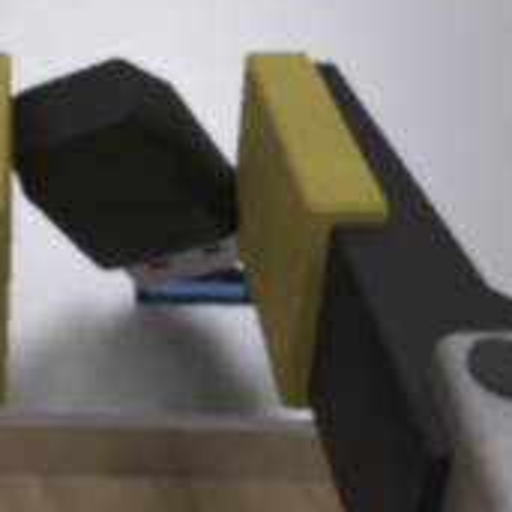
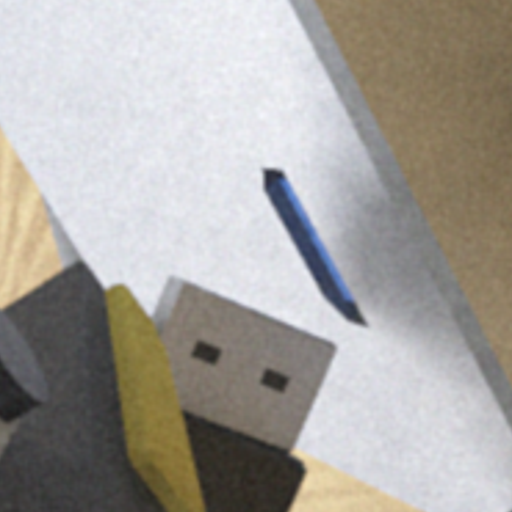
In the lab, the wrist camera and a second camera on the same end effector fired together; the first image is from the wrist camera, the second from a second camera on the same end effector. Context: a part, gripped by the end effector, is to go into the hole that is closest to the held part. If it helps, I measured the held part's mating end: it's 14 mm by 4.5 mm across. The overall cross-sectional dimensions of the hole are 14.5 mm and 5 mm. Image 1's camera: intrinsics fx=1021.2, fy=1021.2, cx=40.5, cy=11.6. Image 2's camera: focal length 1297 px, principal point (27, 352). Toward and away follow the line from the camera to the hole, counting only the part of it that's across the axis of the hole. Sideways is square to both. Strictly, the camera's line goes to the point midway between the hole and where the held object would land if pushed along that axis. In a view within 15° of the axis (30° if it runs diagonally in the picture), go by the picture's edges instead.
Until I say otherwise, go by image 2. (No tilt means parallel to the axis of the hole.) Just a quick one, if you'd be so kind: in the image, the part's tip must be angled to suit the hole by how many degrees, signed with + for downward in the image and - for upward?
+30°
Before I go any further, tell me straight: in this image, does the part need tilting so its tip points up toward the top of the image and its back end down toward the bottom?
No
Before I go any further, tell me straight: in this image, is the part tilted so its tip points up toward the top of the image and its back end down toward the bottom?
Yes
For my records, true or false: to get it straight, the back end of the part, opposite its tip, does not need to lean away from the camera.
True
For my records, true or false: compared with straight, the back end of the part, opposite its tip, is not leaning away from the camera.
False
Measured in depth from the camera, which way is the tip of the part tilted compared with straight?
Toward the camera
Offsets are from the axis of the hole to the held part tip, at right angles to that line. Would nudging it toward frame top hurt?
No
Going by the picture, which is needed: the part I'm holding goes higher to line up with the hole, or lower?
higher
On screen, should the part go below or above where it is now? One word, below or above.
above
